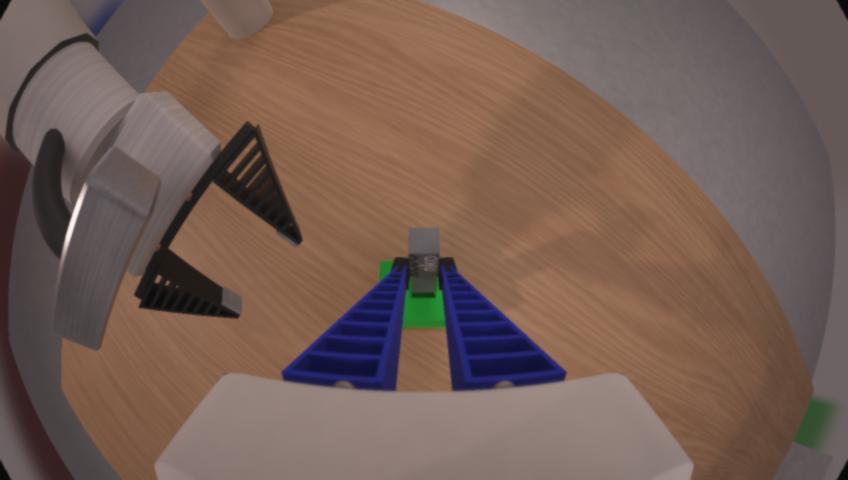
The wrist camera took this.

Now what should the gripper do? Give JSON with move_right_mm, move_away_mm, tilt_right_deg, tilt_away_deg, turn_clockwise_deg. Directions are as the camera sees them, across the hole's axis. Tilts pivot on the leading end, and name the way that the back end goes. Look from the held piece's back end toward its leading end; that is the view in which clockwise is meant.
{"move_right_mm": -0.4, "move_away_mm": 0.0, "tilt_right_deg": 0, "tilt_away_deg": 0, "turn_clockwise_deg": 0}
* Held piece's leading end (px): (423,282)
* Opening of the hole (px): (423,285)
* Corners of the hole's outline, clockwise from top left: (411,274), (435,274), (435,297), (410,297)
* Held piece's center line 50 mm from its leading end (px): (424,251)
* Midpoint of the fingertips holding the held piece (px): (423,263)
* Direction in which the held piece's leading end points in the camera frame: [0.00, 0.46, 0.89]
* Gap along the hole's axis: 7.1 mm
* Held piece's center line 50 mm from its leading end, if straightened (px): (423,251)
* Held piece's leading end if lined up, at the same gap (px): (423,282)
